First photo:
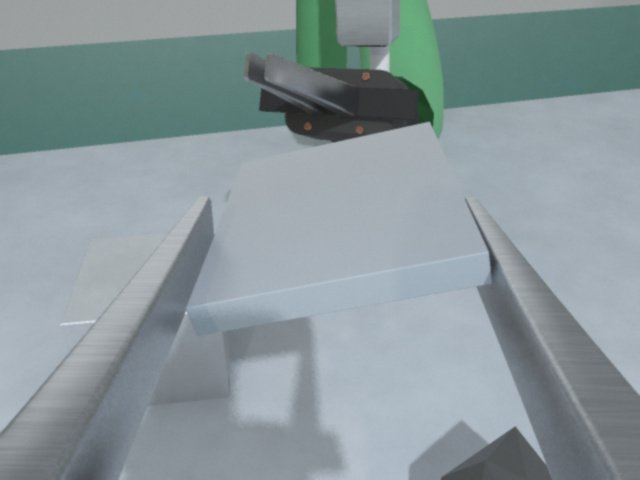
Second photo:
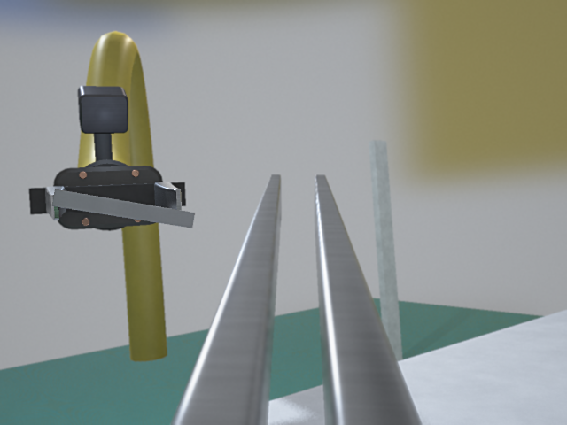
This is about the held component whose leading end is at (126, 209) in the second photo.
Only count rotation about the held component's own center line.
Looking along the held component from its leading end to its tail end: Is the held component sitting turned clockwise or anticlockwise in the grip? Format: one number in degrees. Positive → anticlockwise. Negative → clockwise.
-12.9
